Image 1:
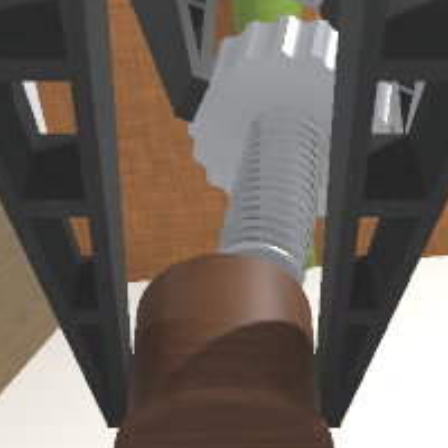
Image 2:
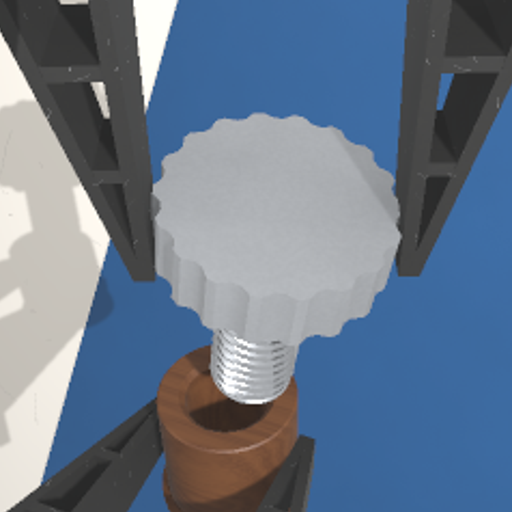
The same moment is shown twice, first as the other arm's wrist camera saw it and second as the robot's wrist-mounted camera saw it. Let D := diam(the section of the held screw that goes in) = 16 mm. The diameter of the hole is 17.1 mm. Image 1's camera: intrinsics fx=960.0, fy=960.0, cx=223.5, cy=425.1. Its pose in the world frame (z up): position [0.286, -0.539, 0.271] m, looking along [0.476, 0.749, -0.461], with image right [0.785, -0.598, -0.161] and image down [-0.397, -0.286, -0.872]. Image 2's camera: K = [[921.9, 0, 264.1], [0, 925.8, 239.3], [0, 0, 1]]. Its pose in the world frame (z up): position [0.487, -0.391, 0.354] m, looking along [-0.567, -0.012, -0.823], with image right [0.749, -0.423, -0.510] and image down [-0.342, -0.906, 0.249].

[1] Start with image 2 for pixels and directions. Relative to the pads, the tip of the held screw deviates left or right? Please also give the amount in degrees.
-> Left, 7 degrees

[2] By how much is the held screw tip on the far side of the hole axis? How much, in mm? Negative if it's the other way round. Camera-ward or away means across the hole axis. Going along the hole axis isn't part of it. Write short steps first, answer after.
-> Image 2: tip at (251, 370), hole at (227, 393)
Image 1: tip at (257, 280), hole at (223, 320)
Let g be the gap along the axis, d the offset away from image 2's camera, and s the offset to the right in image 2
s ≈ 5.0 mm
In image 2 it looks 3.9 mm out along the axis: 0.64 g + 0.77 d - 0.02 s = 3.9
In image 1 it looks 6.7 mm out along the axis: 0.68 g - 0.65 d - 0.33 s = 6.7
Solving: g = 9.6 mm, d = -2.8 mm
Answer: -2.8

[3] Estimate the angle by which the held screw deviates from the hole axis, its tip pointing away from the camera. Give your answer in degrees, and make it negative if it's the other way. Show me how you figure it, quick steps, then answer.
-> Tip at (251, 370)
30 mm back along its center line: (267, 271)
If it were straight, that would be at (245, 252)
The difference has a component of 18.7 px towards the camera
At about 4.01 px/mm, that's 18.7 / 4.01 = 4.7 mm
Its back end leans asin(4.7 / 30) = 9° that way, so its tip points away from the camera
Answer: +9

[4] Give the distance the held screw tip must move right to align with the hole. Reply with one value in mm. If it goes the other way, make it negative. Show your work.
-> Tip at (251, 370), hole at (227, 393)
Gap along the axis ≈ 9.5 mm
Pushed straight in, it lands at (252, 402)
Its miss has a component of 25.1 px right
Scale that way ≈ 5.04 px/mm
Offset = 25.1 / 5.04 = 5.0 mm
Answer: -5.0

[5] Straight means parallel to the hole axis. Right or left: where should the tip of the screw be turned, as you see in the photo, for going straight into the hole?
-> right

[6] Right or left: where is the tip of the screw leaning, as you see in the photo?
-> left
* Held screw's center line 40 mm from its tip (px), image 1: (289, 131)
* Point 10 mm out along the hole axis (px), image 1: (223, 279)
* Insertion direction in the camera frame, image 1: [0.00, 0.76, -0.65]
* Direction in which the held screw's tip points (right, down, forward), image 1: [-0.17, 0.80, -0.57]
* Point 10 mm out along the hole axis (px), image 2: (224, 359)
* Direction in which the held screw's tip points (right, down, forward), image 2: [-0.10, 0.65, 0.75]
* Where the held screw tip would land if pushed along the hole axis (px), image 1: (259, 319)

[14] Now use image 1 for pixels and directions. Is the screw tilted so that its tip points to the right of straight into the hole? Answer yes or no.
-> no
